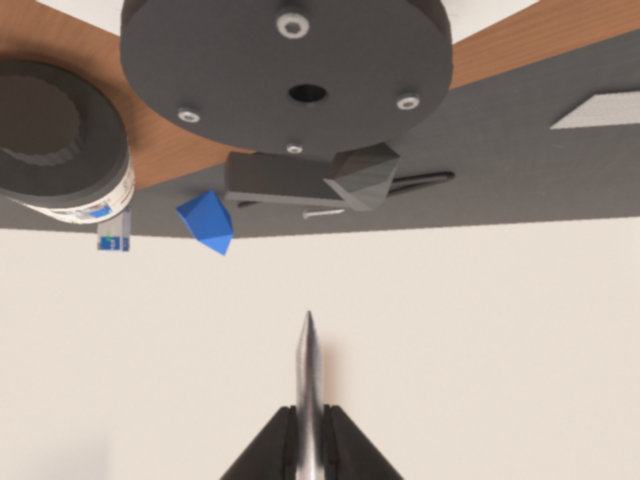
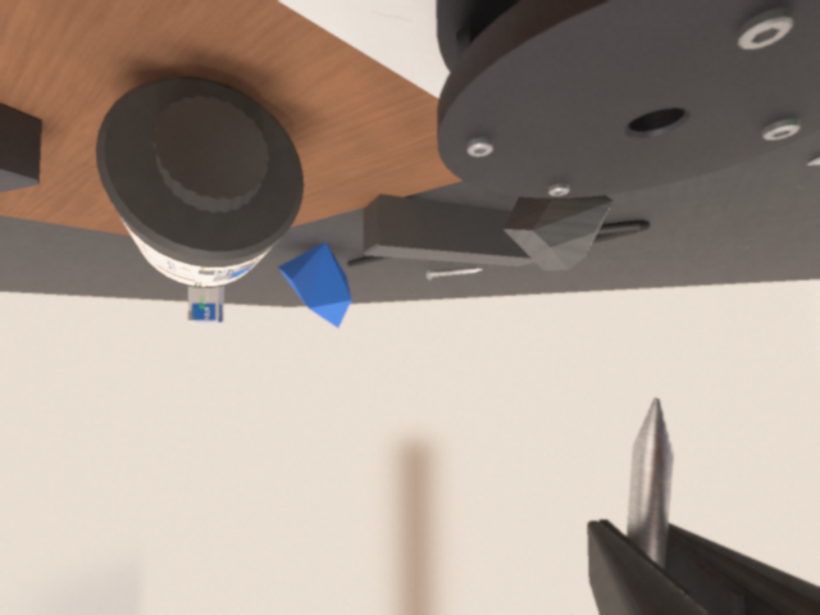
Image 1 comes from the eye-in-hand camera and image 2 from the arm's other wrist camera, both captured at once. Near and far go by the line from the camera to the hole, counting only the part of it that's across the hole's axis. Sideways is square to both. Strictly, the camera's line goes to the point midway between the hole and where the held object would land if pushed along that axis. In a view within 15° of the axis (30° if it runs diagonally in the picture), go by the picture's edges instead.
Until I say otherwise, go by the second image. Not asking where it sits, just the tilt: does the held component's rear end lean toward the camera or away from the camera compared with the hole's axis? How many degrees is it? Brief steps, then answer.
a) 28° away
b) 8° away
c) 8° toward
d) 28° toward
If it were straight, the held component would be seen about 99° from end-on
It's seen about 107° from end-on
Its rear end leans 107 - 99 = 8° away from the camera, so its tip points toward the camera
=> b
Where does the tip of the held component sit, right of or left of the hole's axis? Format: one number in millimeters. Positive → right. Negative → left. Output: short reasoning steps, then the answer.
Tip at (656, 398), hole at (655, 123)
Gap along the axis ≈ 45.0 mm
Pushed straight in, it lands at (645, 132)
Its miss has a component of 10.6 px left
Scale that way ≈ 7.22 px/mm
Offset = 10.6 / 7.22 = 1.5 mm
=> -1.5
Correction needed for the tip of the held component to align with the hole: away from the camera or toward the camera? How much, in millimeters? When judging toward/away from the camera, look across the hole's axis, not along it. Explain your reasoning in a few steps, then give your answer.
The second image: tip at (656, 398), hole at (655, 123)
The first image: tip at (308, 311), hole at (307, 96)
Let g be the gap along the axis, d the offset away from the second image's camera, and s the offset to the right in the second image
s ≈ -1.5 mm
In the second image it looks 42.0 mm out along the axis: 0.91 g + 0.41 d = 42.0
In the first image it looks 0.2 mm across the axis (right is positive): 0.57 d + 0.82 s = 0.2
Solving: g = 45.0 mm, d = 2.5 mm
=> 2.5 mm toward
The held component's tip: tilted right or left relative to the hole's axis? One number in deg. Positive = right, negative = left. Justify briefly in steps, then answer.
Tip at (656, 398)
20 mm back along its center line: (648, 511)
If it were straight, that would be at (661, 523)
The difference has a component of 14.2 px left
At about 7.27 px/mm, that's 14.2 / 7.27 = 2.0 mm
Its rear end leans asin(2.0 / 20) = 6° that way, so its tip points right
=> +6
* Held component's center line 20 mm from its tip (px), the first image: (309, 399)
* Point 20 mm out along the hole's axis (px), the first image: (307, 190)
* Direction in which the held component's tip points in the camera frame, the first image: [0.00, -0.99, -0.12]
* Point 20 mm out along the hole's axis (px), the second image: (661, 244)
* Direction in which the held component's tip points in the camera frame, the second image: [0.00, -0.99, -0.12]
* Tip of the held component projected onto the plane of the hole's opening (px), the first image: (308, 103)
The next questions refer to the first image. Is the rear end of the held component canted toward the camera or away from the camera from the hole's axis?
Away
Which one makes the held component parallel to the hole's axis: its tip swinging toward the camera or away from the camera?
Away
